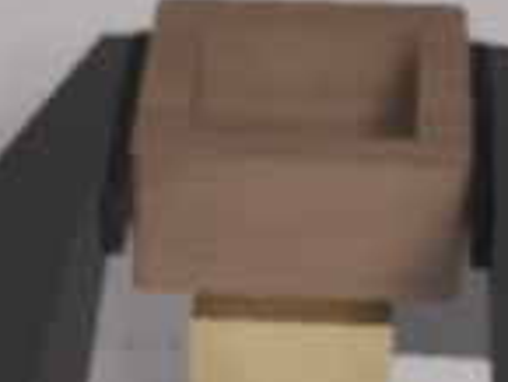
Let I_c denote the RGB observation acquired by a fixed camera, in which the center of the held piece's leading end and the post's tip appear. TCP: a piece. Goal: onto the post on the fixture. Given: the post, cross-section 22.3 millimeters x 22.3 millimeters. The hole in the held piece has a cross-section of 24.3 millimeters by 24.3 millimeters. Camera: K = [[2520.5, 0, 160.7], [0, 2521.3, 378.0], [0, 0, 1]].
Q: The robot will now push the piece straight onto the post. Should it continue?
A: Yes. It's lined up and straight, so guide it straight on.
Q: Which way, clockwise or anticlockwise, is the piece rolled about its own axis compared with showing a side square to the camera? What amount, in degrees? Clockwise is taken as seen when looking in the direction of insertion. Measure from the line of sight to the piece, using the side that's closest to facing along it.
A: Clockwise, 1°
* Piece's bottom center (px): (302, 209)
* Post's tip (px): (295, 266)
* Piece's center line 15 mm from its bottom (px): (305, 92)
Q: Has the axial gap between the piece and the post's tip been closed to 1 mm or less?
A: No
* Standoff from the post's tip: 7.8 mm
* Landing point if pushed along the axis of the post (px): (301, 267)
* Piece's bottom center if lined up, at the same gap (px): (297, 208)
